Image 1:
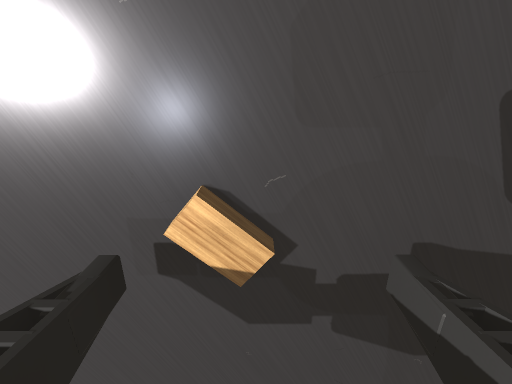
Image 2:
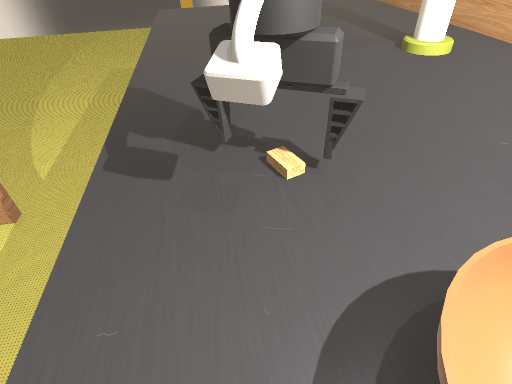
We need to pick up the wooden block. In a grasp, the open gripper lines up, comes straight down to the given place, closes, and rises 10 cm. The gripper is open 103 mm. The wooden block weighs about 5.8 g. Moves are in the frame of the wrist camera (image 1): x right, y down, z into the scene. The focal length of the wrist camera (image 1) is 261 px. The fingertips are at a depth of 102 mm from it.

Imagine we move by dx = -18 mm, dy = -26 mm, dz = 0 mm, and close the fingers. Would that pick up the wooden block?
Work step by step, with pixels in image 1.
Open fingertips: (78, 206) and (343, 206)
Their height above the table: 7 mm
Way in: clear.
The fingers overlap it by 4 mm from their tips.
They meet a corner or a slope.
That's too steep for friction to hold.
Answer: No.

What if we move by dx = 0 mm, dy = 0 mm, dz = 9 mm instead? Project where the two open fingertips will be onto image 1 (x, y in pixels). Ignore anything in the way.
(135, 265) and (377, 265)

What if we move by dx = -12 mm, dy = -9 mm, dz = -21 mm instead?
(49, 265) and (384, 265)
